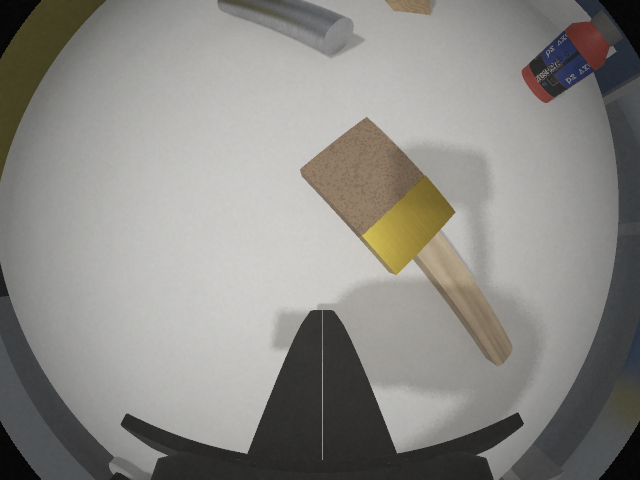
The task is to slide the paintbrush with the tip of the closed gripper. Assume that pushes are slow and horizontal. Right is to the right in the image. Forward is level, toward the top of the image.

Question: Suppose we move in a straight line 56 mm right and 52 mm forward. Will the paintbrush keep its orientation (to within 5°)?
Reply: No

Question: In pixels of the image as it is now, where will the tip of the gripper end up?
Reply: [424, 213]

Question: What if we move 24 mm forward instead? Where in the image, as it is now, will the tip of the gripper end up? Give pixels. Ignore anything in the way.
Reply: [322, 266]

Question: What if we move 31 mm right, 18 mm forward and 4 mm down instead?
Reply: [380, 277]
